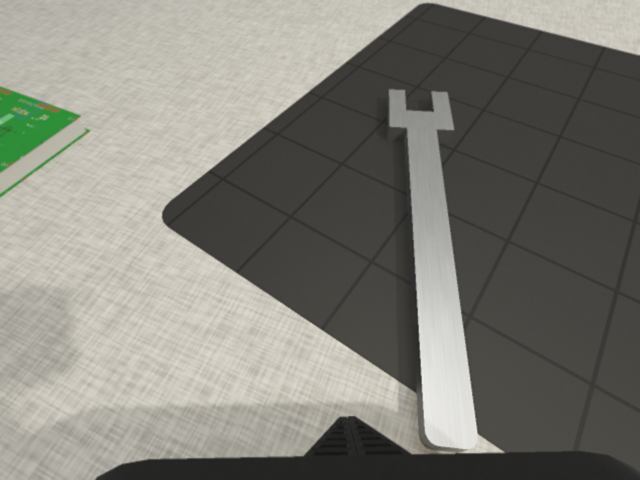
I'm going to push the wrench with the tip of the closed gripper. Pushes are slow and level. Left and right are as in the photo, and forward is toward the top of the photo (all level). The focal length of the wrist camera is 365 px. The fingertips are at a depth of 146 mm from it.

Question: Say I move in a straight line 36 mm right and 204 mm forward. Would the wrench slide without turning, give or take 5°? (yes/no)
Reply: yes
